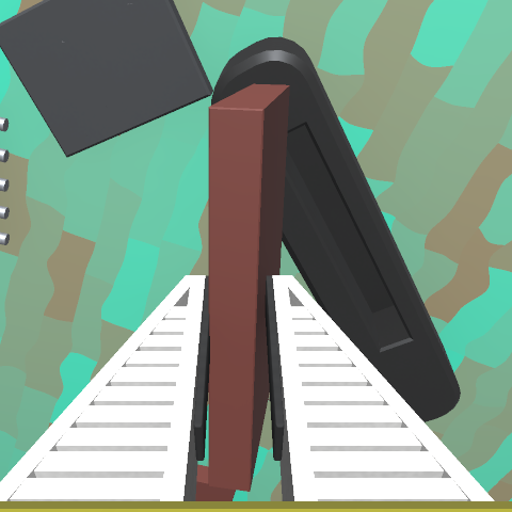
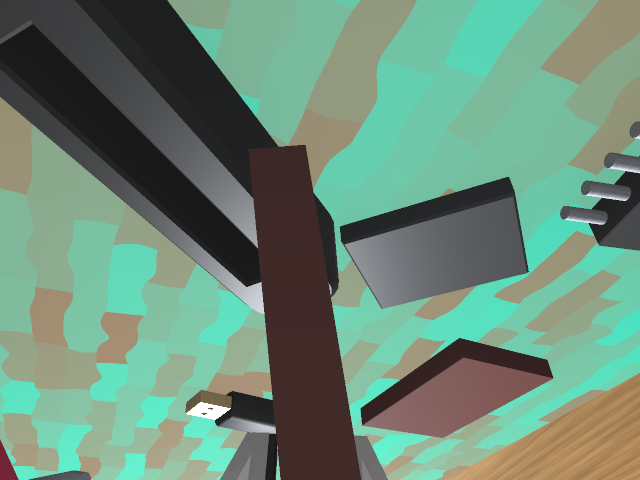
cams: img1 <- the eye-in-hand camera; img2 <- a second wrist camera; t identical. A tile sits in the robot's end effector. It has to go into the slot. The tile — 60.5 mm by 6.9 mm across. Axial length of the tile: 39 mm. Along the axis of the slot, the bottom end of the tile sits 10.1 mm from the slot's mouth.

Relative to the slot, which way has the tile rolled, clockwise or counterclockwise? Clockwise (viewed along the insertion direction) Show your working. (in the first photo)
Across its leading end, its midline runs from (248, 234) to (281, 237)
Matched to the slot, that would run from (250, 242) to (280, 229)
So it's rolled about 29° clockwise
Answer: clockwise
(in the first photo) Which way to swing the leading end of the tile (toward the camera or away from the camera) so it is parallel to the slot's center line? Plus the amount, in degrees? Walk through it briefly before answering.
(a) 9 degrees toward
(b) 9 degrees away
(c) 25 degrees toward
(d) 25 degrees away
Leading end at (265, 236)
30 mm back along its center line: (242, 297)
If it were straight, that would be at (260, 322)
The difference has a component of 24.6 px toward the camera
At about 5.15 px/mm, that's 24.6 / 5.15 = 4.8 mm
Its back end leans asin(4.8 / 30) = 9° that way, so its leading end points away from the camera
Answer: a
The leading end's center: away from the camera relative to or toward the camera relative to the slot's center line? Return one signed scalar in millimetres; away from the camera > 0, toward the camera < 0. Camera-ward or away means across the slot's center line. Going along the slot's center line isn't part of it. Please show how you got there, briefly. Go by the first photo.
The first photo: leading end at (265, 236), slot at (347, 249)
The second photo: leading end at (280, 264), slot at (166, 187)
Let g be the gap along the axis, d the offset away from the first photo's camera, and s the offset to the right in the first photo
s ≈ -17.4 mm
In the first photo it looks -6.2 mm out along the axis: 0.5 g + 0.86 d + 0.12 s = -6.2
In the second photo it looks 9.0 mm out along the axis: 0.73 g - 0.63 d + 0.29 s = 9.0
Solving: g = 10.1 mm, d = -10.6 mm
Answer: -10.6
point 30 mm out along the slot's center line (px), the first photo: (363, 329)
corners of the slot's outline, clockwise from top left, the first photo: (271, 142), (304, 125), (410, 339), (381, 349)
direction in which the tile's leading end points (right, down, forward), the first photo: [0.17, -0.36, 0.92]
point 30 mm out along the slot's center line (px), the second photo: (137, 350)
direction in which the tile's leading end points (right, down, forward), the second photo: [-0.14, -0.85, 0.50]
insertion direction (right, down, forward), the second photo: [-0.05, -0.77, 0.63]
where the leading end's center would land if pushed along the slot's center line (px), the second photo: (280, 219)
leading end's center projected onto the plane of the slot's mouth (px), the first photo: (266, 214)
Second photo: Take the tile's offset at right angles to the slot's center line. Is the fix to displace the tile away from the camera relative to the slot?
No
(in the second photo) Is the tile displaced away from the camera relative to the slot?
Yes
